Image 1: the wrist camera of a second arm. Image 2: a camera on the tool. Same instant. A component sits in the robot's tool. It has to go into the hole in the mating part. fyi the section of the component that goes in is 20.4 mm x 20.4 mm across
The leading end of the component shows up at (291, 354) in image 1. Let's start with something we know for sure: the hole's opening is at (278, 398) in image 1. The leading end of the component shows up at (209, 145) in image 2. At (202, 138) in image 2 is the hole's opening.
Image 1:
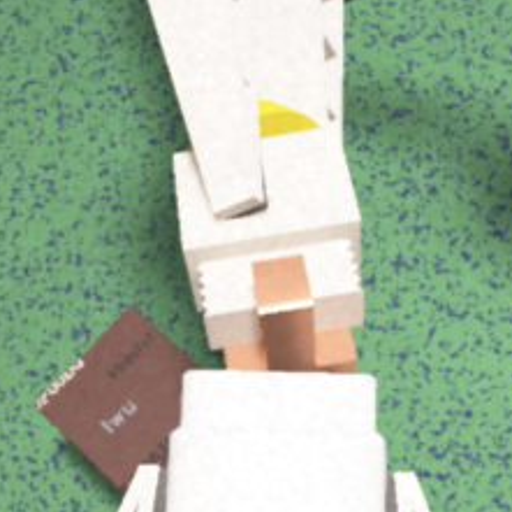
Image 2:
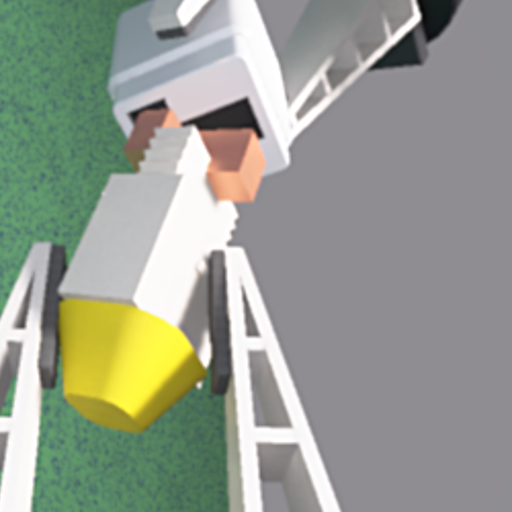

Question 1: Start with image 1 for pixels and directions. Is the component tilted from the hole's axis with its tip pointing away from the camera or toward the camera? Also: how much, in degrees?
24° toward
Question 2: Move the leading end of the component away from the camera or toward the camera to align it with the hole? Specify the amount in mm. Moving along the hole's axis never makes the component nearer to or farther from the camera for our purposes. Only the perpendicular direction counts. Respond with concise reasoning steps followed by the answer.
Image 1: tip at (291, 354), hole at (278, 398)
Image 2: tip at (209, 145), hole at (202, 138)
Let g be the gap along the axis, d the offset away from image 1's camera, and s the offset to the right in image 1
s ≈ 1.7 mm
In image 1 it looks 6.7 mm out along the axis: 0.96 g - 0.26 d = 6.7
In image 2 it looks 1.4 mm across the axis (right is positive): -0.94 d - 0.34 s = 1.4
Solving: g = 6.4 mm, d = -2.1 mm
=> 2.1 mm away
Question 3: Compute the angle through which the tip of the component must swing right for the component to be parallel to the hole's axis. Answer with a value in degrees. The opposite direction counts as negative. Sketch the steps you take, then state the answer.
Tip at (291, 354)
30 mm back along its center line: (267, 222)
If it were straight, that would be at (296, 169)
The difference has a component of 28.3 px left
At about 6.08 px/mm, that's 28.3 / 6.08 = 4.7 mm
Its rear end leans asin(4.7 / 30) = 9° that way, so its tip points right
=> -9
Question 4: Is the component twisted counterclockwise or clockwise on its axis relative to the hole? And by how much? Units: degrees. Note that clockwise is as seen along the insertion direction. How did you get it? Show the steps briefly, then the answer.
Across its tip, its midline runs from (228, 364) to (353, 343)
Matched to the hole, that would run from (228, 361) to (353, 347)
So it's rolled about 4° clockwise
=> 4° clockwise
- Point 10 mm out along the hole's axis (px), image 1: (280, 335)
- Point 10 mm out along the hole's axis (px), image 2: (203, 167)
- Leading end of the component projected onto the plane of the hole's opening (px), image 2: (208, 127)
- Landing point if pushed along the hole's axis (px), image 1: (289, 394)
